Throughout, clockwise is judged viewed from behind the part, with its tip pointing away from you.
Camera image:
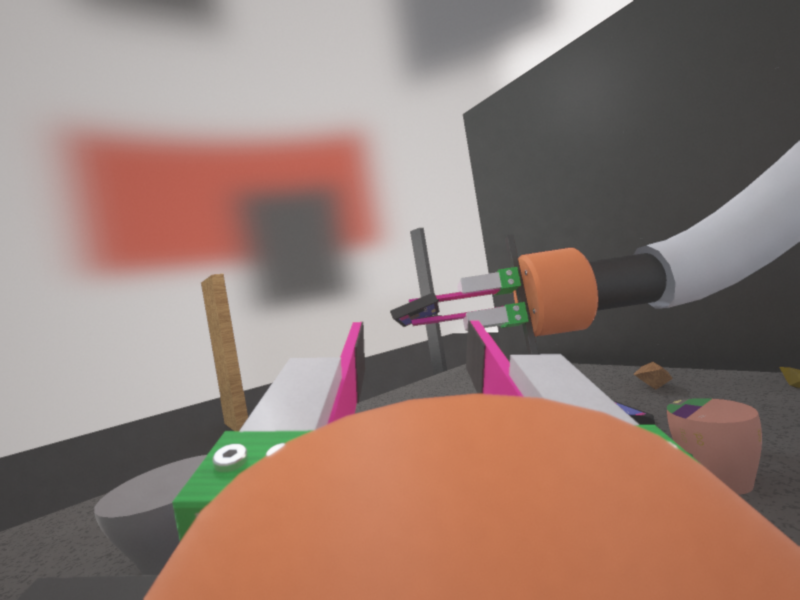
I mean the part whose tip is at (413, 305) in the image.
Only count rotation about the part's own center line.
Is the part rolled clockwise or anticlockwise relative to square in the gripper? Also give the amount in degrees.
clockwise, 14 deg
